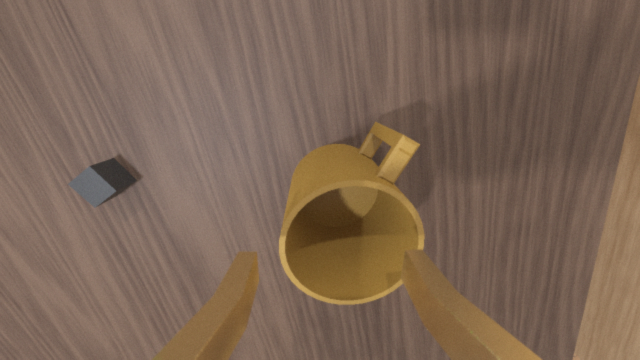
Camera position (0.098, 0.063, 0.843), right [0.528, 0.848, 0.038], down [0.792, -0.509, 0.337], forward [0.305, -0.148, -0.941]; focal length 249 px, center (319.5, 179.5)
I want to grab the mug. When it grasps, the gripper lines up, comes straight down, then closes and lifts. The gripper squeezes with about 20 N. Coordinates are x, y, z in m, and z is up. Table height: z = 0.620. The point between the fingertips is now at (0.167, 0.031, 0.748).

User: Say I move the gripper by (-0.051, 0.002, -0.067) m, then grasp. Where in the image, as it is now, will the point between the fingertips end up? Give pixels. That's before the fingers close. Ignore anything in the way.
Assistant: (285, 142)

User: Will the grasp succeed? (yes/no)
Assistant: no
